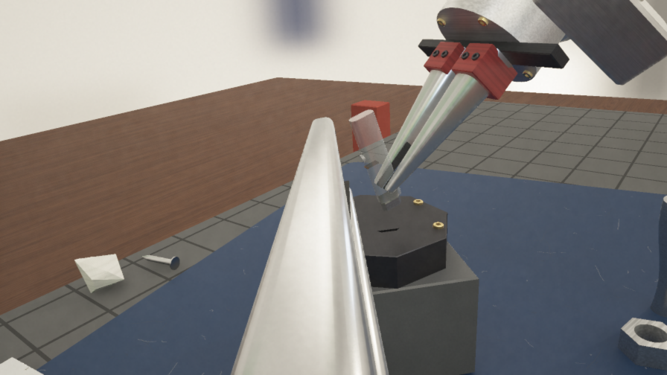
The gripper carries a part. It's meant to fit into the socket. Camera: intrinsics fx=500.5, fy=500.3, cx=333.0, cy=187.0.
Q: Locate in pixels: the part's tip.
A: (393, 206)

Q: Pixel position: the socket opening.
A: (388, 230)

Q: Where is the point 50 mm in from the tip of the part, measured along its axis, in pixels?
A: (363, 123)

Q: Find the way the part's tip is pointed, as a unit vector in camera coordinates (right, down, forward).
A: [0.34, 0.84, 0.42]

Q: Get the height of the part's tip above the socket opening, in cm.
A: 1.4 cm

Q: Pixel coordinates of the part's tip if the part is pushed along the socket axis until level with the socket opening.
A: (393, 229)

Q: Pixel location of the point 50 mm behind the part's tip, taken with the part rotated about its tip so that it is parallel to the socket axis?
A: (391, 114)

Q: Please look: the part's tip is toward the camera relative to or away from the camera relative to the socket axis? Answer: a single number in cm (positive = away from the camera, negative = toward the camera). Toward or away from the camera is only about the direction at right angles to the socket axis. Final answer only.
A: 0.1

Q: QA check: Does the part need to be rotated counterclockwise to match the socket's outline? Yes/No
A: No

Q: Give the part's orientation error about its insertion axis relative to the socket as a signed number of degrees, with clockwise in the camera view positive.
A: -14°

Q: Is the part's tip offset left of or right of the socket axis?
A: Right

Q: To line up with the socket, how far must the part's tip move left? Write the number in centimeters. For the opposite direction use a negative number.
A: 0.3

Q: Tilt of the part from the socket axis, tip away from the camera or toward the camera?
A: Away

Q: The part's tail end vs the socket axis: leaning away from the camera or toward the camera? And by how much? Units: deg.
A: Toward, 7 degrees

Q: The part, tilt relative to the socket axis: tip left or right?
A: Right

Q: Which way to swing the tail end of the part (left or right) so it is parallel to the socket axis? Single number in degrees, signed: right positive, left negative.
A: 16

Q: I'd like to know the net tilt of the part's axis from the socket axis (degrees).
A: 17 degrees
